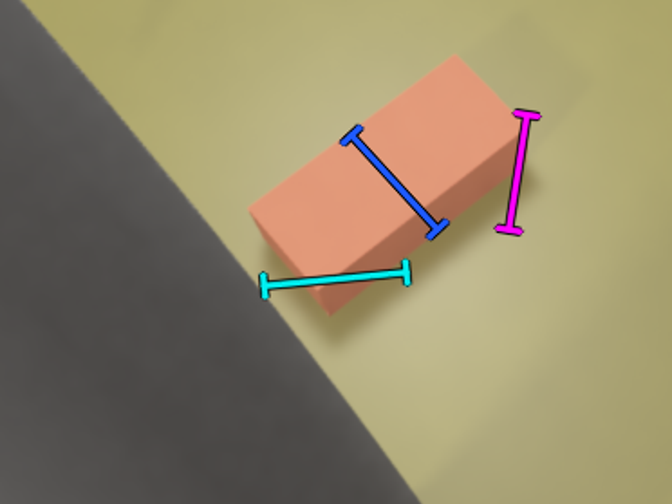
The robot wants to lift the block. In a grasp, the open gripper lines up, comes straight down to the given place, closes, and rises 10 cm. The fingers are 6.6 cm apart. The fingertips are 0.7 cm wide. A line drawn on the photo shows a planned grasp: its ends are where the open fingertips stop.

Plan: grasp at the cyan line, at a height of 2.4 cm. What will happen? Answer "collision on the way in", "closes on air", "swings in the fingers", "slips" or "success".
slips
